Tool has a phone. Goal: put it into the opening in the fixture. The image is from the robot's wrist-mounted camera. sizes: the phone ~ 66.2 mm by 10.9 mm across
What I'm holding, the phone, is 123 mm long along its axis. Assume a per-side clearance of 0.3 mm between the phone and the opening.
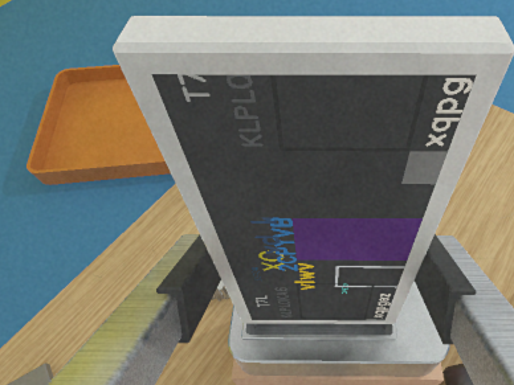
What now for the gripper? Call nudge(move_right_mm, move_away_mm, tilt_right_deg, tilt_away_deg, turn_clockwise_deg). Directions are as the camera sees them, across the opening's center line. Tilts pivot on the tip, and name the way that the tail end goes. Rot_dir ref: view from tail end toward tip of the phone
nudge(0.3, -0.2, 0, 0, 0)
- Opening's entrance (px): (319, 322)
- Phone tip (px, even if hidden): (318, 312)
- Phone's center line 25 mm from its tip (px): (318, 287)
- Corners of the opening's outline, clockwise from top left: (248, 310), (390, 311), (393, 335), (245, 334)
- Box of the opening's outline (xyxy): [245, 310, 393, 335]
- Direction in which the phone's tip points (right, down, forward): [0.00, 0.58, 0.82]
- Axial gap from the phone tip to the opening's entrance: 11 mm
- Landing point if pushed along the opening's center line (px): (318, 322)
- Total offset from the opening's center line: 0 mm
